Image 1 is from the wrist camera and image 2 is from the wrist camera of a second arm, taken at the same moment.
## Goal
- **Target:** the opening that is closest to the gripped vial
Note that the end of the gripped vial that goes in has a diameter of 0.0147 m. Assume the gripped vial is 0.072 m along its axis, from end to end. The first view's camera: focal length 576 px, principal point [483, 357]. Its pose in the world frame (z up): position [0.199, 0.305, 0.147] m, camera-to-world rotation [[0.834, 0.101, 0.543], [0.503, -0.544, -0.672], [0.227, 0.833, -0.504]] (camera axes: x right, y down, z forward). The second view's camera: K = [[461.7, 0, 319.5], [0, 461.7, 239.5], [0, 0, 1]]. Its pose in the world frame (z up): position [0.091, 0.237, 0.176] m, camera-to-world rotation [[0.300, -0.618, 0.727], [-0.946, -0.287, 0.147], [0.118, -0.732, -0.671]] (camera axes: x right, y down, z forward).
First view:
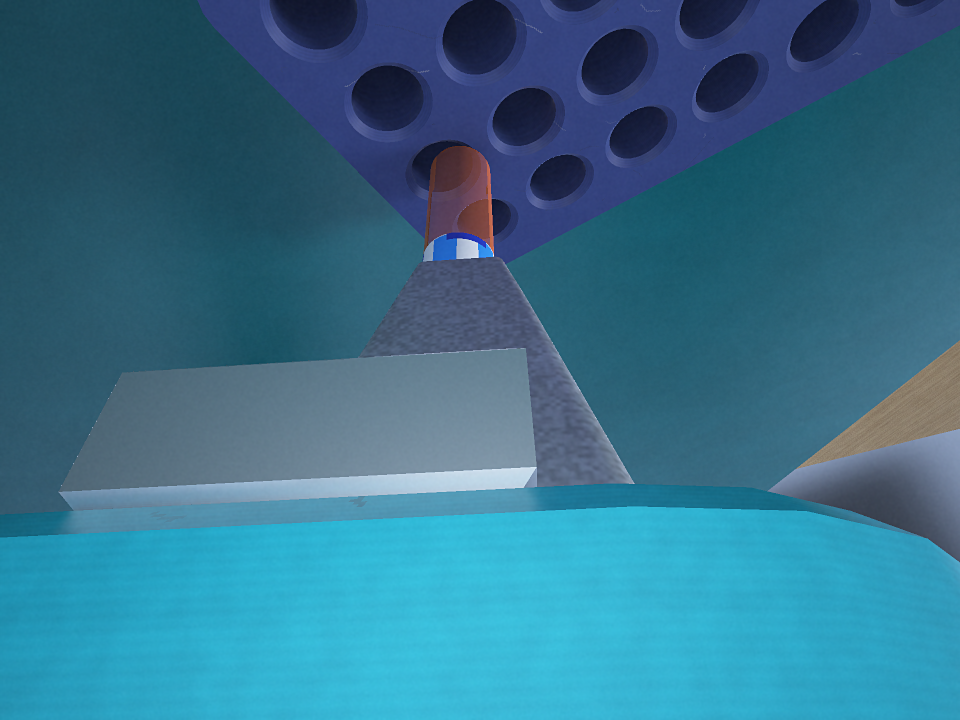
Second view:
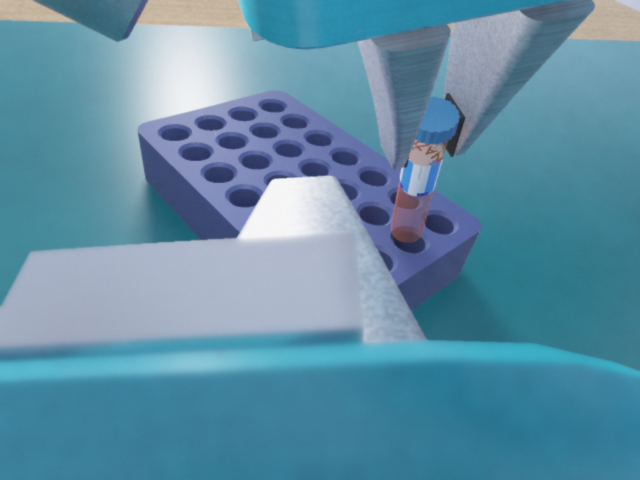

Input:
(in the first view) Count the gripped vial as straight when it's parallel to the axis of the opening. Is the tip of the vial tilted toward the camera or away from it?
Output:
away
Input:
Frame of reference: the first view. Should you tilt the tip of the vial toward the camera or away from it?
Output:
toward
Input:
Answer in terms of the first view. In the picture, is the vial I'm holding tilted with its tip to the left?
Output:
No
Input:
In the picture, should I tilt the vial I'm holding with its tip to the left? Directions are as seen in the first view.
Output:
Yes
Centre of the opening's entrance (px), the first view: [443, 172]
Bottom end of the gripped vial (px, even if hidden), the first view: [460, 171]
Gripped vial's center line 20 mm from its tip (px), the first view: [459, 218]
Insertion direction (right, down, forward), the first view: [-0.23, -0.83, 0.50]
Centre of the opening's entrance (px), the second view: [410, 239]
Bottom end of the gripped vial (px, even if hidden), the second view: [406, 230]
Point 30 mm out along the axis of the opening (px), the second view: [427, 188]
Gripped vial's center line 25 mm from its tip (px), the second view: [413, 198]
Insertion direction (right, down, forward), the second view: [-0.12, 0.73, 0.67]
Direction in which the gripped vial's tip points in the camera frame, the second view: [0.03, 0.55, 0.84]
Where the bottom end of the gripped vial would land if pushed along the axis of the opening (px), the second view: [405, 234]
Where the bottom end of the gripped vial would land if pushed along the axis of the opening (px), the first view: [458, 166]
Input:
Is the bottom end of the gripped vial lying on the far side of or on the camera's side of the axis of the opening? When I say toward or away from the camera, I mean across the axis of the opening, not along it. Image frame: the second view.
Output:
Far side
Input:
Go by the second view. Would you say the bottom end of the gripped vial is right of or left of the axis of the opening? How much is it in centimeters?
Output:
0.3 cm left
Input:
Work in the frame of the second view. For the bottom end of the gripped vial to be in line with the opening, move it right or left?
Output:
Right
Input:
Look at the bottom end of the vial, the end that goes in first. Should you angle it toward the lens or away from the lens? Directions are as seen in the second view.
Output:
toward
